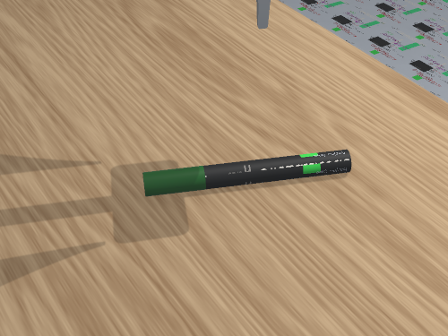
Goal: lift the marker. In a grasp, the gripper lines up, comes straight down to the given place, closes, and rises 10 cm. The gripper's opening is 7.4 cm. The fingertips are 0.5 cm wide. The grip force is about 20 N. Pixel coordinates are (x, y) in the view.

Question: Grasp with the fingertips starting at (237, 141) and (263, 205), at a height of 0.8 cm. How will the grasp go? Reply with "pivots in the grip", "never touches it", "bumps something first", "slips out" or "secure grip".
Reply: secure grip
